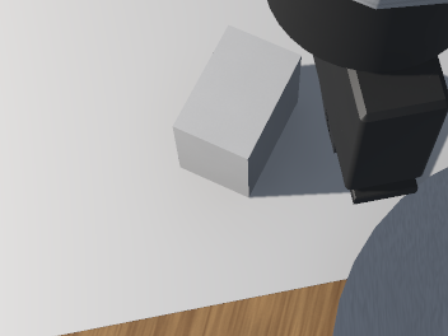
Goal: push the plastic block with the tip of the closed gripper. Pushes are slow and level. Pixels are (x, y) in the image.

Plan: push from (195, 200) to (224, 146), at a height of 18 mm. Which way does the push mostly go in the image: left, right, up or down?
up

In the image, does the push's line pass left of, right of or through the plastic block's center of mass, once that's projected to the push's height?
Through it

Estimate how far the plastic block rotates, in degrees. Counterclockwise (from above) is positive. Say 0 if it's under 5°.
0
